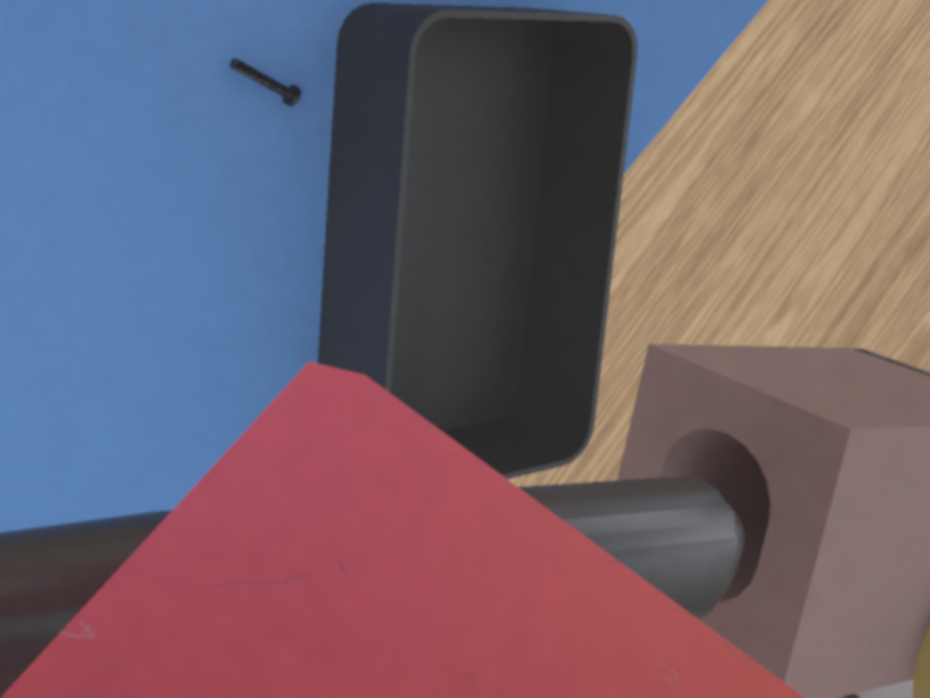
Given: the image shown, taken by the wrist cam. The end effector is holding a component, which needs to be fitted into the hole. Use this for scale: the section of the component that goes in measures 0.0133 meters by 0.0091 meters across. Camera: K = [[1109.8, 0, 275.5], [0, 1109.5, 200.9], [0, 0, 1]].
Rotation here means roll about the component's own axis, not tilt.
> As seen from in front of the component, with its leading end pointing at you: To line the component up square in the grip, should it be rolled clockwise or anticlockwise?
anticlockwise
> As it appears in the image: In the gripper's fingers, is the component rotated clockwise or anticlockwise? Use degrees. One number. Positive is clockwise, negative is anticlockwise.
-5.9
